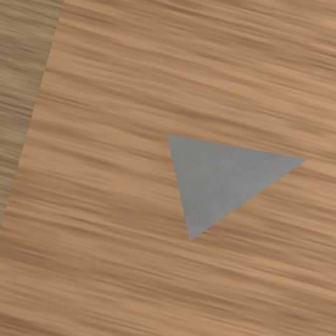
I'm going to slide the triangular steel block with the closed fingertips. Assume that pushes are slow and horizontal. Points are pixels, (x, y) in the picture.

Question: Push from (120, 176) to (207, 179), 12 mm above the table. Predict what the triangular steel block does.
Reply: It slides along with almost no turn.
